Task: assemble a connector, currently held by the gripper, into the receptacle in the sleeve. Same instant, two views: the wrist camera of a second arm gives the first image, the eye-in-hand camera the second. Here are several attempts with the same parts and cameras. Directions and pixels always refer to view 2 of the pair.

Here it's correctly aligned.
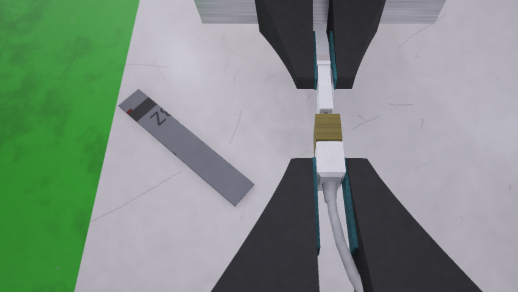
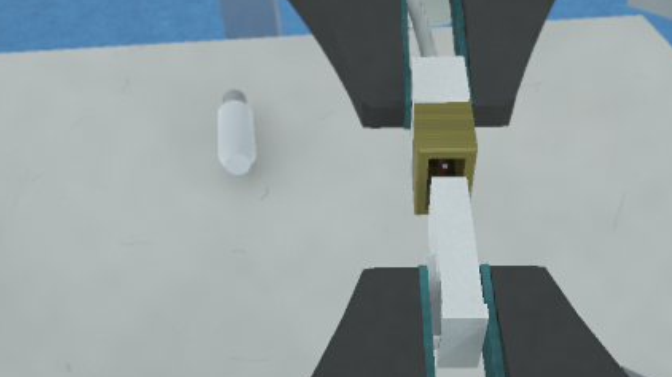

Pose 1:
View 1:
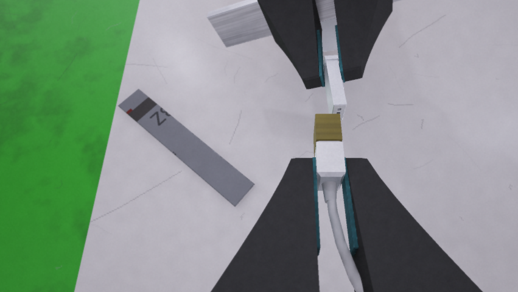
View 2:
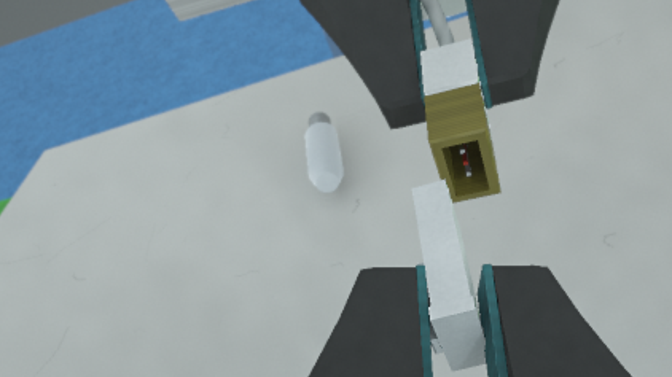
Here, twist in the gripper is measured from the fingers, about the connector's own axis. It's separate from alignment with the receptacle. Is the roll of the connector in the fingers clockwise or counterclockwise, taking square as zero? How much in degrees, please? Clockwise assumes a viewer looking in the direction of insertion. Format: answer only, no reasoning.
Counterclockwise, 17°

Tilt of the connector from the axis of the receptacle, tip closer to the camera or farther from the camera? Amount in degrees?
Farther, 4°

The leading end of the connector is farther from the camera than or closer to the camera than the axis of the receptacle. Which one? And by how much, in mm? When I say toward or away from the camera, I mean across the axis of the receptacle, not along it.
Farther, 1.2 mm
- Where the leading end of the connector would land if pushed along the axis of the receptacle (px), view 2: (433, 179)
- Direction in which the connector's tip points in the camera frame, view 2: [-0.08, -0.73, 0.68]

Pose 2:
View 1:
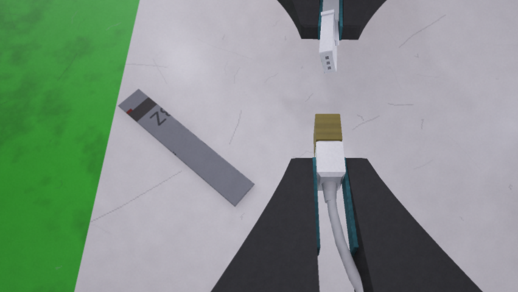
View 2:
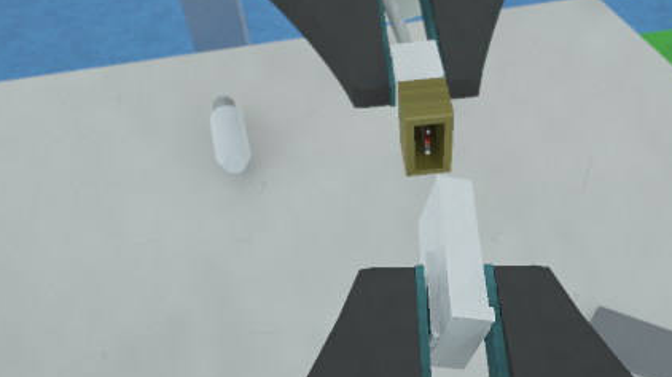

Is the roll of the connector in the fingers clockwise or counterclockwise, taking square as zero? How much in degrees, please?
Clockwise, 13°

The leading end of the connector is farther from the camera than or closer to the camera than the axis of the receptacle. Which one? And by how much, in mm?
Closer, 9.7 mm
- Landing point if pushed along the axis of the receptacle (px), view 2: (422, 106)
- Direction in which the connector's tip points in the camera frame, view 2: [-0.02, -0.78, 0.63]

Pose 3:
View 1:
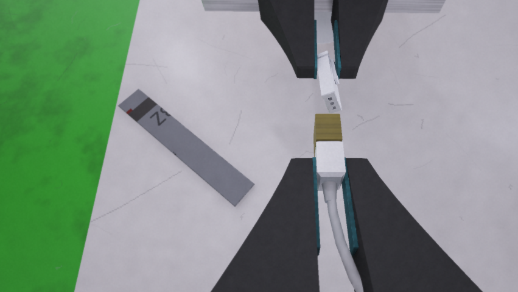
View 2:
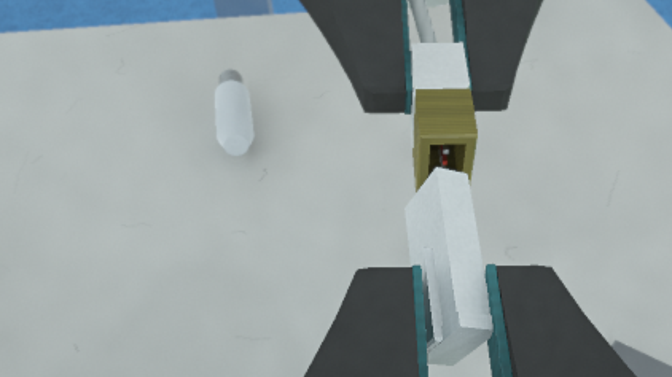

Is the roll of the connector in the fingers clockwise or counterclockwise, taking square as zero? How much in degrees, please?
Clockwise, 23°

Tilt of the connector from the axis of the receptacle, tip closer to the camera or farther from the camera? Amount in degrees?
Closer, 7°

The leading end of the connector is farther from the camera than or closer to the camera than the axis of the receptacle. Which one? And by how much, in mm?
Closer, 3.8 mm
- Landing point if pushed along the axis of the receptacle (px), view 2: (431, 154)
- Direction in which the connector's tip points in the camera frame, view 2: [-0.07, -0.86, 0.51]
